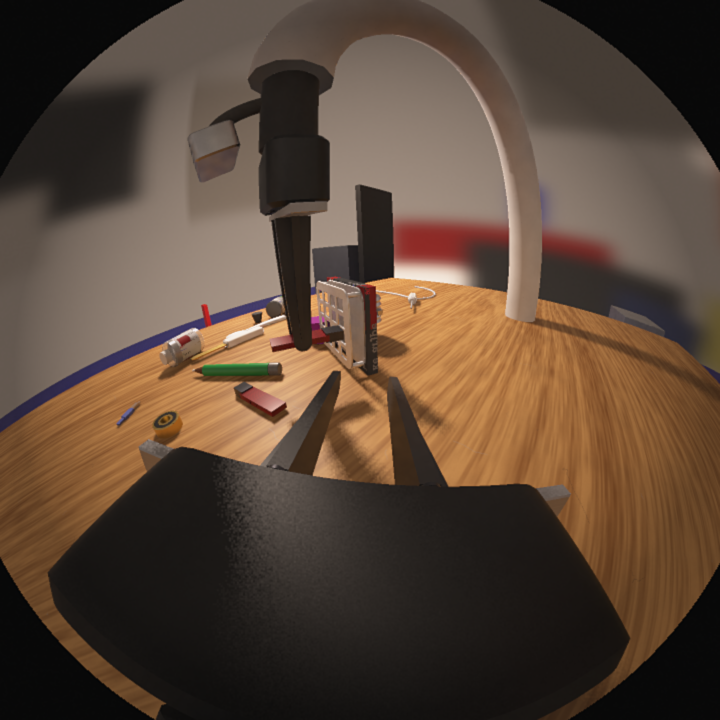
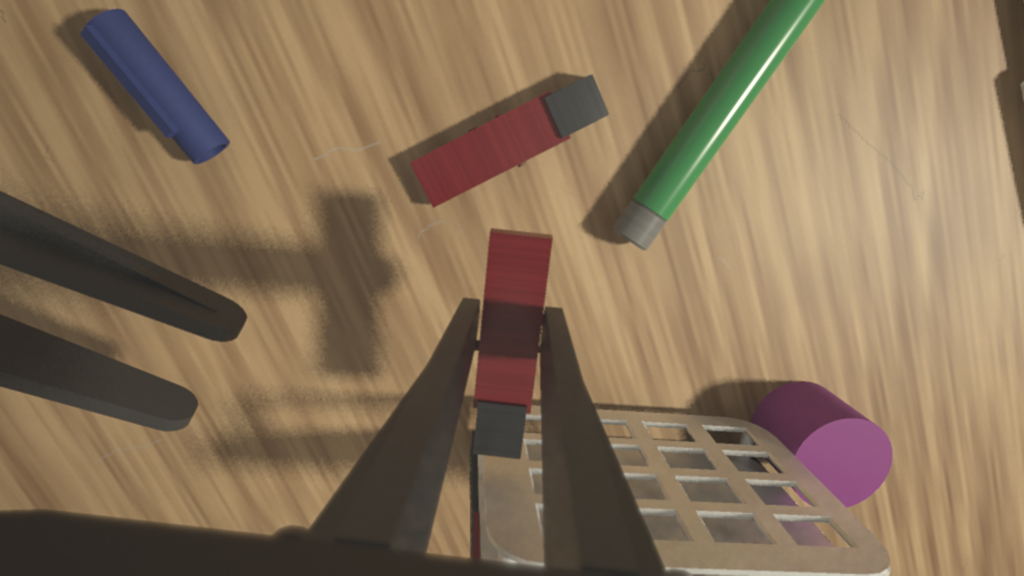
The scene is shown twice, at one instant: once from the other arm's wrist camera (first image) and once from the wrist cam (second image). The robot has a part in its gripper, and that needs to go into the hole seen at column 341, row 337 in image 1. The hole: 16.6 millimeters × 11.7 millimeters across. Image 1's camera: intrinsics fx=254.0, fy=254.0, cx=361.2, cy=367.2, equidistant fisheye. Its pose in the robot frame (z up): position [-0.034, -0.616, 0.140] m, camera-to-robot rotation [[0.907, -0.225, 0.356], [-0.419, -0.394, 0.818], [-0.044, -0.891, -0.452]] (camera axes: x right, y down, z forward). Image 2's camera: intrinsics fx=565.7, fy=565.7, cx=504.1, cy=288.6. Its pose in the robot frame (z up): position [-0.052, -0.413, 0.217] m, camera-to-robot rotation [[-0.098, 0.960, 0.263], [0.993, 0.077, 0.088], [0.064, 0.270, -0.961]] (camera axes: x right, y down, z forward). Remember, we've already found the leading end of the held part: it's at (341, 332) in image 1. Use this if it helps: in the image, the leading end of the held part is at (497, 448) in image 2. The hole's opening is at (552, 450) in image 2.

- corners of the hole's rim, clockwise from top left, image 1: (338, 329), (344, 334), (345, 344), (339, 339)

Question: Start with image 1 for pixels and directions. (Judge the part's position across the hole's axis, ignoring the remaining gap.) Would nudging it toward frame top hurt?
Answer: Yes

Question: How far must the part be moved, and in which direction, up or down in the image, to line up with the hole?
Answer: 5 mm down
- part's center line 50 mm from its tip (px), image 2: (514, 295)
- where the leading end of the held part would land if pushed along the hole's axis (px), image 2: (495, 469)
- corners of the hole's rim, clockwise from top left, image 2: (526, 440), (573, 442), (579, 461), (529, 459)

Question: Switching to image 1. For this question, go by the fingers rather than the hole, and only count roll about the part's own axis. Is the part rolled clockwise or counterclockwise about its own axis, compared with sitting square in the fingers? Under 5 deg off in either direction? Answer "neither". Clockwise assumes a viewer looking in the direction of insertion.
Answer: neither

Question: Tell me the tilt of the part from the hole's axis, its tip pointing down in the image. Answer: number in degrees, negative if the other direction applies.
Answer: +1

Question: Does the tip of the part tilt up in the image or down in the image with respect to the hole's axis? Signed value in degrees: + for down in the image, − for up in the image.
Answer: +1

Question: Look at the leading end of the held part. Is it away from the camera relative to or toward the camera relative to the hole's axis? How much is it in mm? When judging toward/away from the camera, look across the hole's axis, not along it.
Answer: toward, 23 mm

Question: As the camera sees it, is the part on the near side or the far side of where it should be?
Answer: the near side
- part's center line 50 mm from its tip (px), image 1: (290, 341)

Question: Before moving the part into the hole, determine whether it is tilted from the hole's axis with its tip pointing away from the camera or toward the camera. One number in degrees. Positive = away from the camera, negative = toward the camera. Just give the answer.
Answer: 0

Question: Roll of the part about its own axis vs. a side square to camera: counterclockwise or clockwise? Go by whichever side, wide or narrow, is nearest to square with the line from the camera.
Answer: clockwise
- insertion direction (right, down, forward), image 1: [0.91, -0.23, 0.36]
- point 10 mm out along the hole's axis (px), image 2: (555, 424)

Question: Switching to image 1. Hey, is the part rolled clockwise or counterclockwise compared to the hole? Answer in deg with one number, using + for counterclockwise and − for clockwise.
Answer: -6

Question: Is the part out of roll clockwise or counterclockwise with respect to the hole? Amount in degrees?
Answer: clockwise, 6 deg
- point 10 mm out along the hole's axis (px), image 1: (333, 338)
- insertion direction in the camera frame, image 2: [-0.10, 0.96, 0.26]
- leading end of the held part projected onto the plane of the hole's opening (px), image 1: (348, 331)
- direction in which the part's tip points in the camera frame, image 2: [-0.10, 0.95, 0.28]
